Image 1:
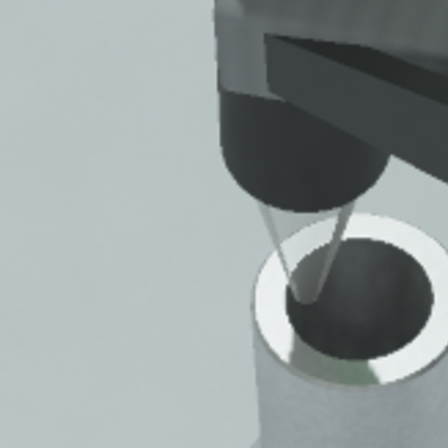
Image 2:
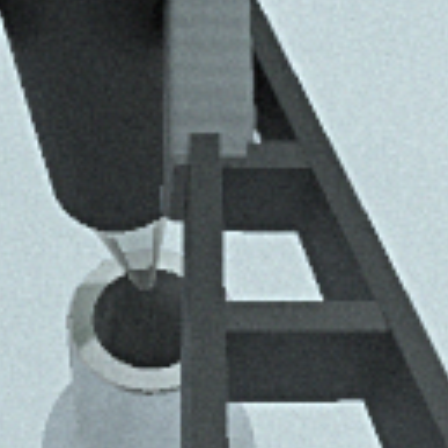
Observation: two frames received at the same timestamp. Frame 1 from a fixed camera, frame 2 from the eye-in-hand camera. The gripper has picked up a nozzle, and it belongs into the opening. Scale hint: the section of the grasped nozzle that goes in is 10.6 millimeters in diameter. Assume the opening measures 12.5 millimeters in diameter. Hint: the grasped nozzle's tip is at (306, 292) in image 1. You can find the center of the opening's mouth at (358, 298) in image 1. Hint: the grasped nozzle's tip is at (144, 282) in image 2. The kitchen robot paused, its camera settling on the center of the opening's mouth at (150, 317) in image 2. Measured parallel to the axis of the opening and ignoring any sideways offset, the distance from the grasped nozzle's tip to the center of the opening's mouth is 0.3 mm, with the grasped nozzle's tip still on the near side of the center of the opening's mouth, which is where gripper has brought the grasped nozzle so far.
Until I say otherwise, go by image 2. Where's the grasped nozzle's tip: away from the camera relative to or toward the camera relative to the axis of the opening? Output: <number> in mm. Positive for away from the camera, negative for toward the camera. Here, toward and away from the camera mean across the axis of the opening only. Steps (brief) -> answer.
Image 2: tip at (144, 282), opening at (150, 317)
Image 1: tip at (306, 292), opening at (358, 298)
Let g be the gap along the axis, d the offset away from image 2's camera, and s the offset to the right in image 2
s ≈ -0.7 mm
In image 2 it looks 4.0 mm out along the axis: 0.47 g + 0.88 d = 4.0
In image 1 it looks -4.4 mm across the axis (right is positive): -0.96 d + 0.26 s = -4.4
Solving: g = 0.3 mm, d = 4.4 mm
So: 4.4

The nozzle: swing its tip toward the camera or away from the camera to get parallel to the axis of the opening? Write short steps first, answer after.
Tip at (144, 282)
30 mm back along its center line: (112, 138)
If it were straight, that would be at (145, 122)
The difference has a component of 15.0 px toward the camera
At about 8.8 px/mm, that's 15.0 / 8.8 = 1.7 mm
Its tail end leans asin(1.7 / 30) = 3° that way, so its tip points away from the camera
So: Toward
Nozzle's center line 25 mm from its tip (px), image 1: (306, 131)
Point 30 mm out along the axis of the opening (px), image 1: (352, 65)
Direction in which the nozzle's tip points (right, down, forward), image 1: [-0.02, 0.58, 0.82]
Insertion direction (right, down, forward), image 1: [0.01, 0.66, 0.75]
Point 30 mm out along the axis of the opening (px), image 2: (152, 162)
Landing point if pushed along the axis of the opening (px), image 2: (144, 283)
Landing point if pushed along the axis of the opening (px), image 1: (306, 294)

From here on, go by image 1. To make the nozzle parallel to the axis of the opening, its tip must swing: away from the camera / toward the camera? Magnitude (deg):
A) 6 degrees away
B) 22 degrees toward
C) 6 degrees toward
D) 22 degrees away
C
